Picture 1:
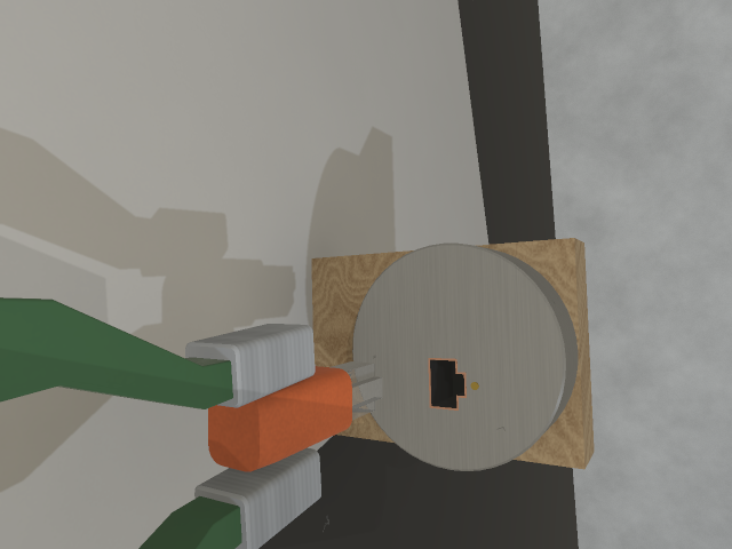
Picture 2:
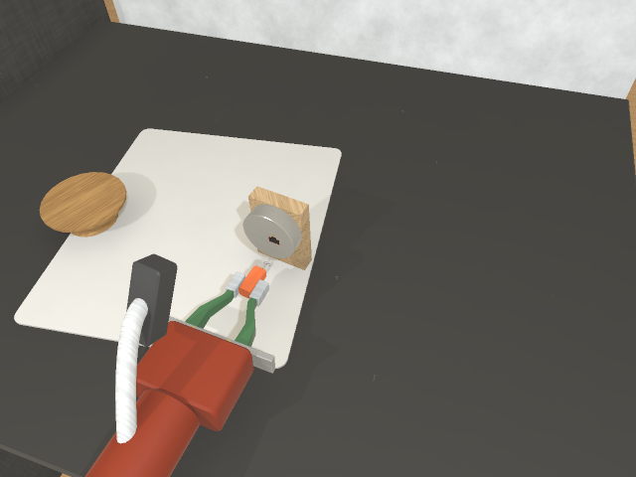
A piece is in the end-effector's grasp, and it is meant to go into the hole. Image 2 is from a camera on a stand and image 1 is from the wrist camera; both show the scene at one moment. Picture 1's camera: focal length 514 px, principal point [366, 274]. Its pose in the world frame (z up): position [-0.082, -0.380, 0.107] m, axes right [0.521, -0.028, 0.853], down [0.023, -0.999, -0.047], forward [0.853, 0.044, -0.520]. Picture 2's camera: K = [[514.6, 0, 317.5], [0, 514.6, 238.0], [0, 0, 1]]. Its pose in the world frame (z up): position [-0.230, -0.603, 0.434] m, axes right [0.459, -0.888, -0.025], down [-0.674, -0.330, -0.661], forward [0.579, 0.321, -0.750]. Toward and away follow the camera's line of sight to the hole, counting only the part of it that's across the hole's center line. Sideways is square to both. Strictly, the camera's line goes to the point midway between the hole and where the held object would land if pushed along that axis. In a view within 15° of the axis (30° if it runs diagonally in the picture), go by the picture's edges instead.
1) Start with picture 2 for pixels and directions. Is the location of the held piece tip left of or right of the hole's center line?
Right
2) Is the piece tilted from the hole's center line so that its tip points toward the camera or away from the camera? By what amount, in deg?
Away, 0.6°
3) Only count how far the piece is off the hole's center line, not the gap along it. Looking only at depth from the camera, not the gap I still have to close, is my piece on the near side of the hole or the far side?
It's on the far side.
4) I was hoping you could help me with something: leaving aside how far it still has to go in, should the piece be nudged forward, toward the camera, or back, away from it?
forward
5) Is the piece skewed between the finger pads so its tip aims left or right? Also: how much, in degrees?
Right, 4.0°
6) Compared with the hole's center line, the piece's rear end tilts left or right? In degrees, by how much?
Right, 1.1°
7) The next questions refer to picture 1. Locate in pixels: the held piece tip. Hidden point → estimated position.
[363, 385]
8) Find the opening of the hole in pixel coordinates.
[443, 383]
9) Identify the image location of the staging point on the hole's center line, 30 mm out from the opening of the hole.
[386, 406]
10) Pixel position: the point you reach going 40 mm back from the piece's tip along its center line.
[250, 425]
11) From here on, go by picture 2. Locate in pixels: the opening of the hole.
[274, 240]
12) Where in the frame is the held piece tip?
[268, 260]
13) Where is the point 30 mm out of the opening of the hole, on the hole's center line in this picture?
[258, 262]
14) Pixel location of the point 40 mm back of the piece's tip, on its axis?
[247, 289]
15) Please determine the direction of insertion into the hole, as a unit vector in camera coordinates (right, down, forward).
[0.46, -0.67, 0.58]
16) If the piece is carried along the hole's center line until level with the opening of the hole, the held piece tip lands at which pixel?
[274, 250]
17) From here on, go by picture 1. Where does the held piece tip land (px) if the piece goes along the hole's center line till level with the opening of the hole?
[389, 377]
